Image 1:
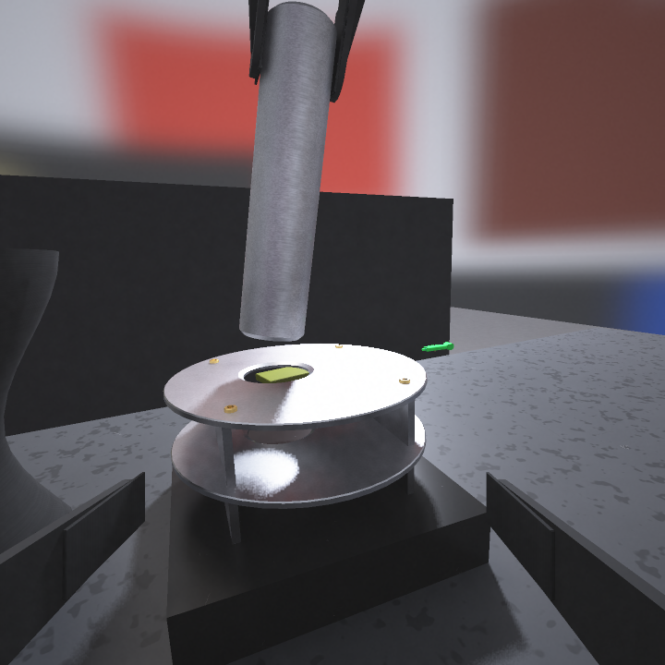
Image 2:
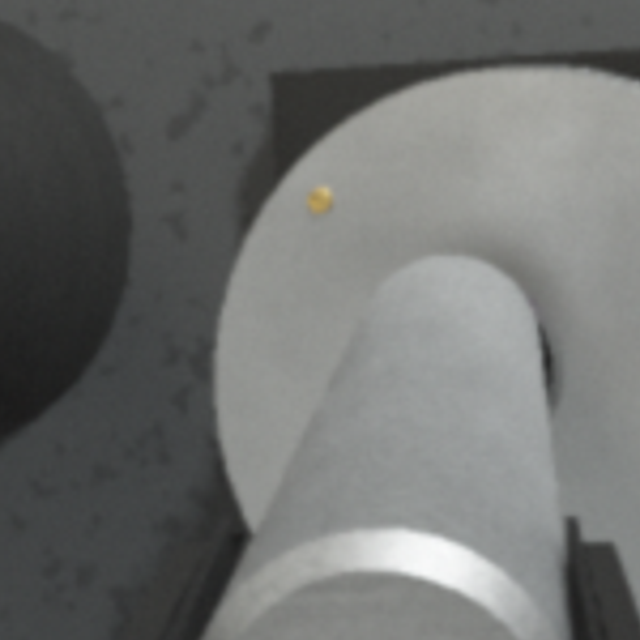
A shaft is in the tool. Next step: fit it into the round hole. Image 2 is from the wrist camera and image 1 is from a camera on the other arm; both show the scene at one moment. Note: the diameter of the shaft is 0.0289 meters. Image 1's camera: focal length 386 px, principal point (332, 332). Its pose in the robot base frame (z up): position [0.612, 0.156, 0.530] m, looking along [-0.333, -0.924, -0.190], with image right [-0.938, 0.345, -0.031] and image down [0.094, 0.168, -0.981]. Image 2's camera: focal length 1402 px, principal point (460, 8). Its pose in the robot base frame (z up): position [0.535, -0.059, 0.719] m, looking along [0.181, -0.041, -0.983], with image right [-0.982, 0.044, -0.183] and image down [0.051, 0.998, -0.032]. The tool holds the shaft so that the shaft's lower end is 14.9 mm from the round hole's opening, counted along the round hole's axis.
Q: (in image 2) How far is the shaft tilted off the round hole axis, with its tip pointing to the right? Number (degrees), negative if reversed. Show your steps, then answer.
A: Tip at (449, 343)
50 mm back along its center line: (433, 432)
If it were straight, that would be at (373, 423)
The difference has a component of 59.3 px to the right
At about 7.79 px/mm, that's 59.3 / 7.79 = 7.6 mm
Its tail end leans asin(7.6 / 50) = 9° that way, so its tip points to the left
Answer: -9
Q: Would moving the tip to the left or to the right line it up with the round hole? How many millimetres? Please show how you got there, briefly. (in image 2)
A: Tip at (449, 343), round hole at (467, 366)
Gap along the axis ≈ 14.9 mm
Pushed straight in, it lands at (466, 325)
Its miss has a component of 1.3 px to the left
Scale that way ≈ 5.76 px/mm
Offset = 1.3 / 5.76 = 0.2 mm
Answer: 0.2 mm right
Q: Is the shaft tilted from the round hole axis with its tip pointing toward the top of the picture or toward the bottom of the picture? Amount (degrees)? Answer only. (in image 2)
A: 1° up
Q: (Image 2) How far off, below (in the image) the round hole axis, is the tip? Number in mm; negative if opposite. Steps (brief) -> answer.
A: Tip at (449, 343), round hole at (467, 366)
Gap along the axis ≈ 14.9 mm
Pushed straight in, it lands at (466, 325)
Its miss has a component of 41.3 px toward the top of the picture
Scale that way ≈ 5.89 px/mm
Offset = 41.3 / 5.89 = 7.0 mm
Answer: -7.0
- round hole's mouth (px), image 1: (276, 371)
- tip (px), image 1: (271, 335)
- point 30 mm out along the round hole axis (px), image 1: (272, 303)
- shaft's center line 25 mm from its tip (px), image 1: (276, 279)
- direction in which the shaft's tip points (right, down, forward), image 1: [-0.12, 0.98, 0.16]
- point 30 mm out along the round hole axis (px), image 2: (431, 410)
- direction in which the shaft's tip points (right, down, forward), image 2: [0.03, 0.02, 1.00]
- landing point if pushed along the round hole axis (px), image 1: (273, 367)
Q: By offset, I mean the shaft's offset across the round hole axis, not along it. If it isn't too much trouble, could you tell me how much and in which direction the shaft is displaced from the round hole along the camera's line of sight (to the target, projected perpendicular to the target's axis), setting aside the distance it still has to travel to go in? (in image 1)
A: 6.9 mm away from the camera
